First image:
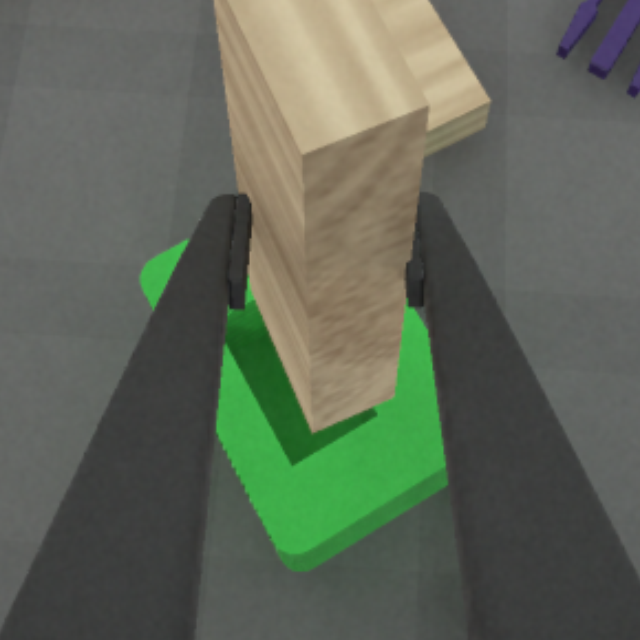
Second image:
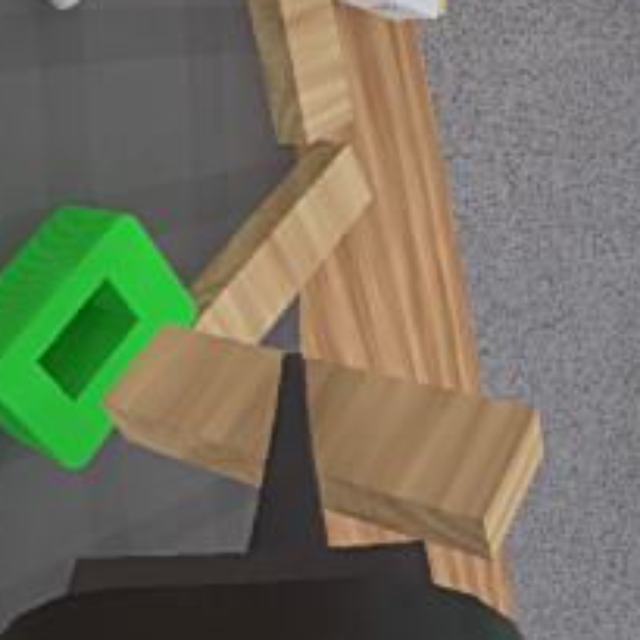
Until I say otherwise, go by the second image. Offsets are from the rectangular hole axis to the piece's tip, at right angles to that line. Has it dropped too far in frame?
Yes
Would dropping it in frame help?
No
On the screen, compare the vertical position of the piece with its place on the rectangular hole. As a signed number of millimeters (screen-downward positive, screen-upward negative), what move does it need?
-5.2 mm
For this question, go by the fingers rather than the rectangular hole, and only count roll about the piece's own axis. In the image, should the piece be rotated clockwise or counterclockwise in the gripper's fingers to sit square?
clockwise
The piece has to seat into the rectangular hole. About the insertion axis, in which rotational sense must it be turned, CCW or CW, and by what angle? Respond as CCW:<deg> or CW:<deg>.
CCW:6.1
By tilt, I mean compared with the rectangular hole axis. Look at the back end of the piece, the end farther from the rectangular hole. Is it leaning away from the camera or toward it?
Away
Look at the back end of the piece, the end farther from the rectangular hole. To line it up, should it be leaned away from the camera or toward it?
Toward it
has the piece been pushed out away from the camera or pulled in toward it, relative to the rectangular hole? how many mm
pushed out away from the camera, 2.0 mm
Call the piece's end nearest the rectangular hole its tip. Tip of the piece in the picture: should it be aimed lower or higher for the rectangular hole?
higher
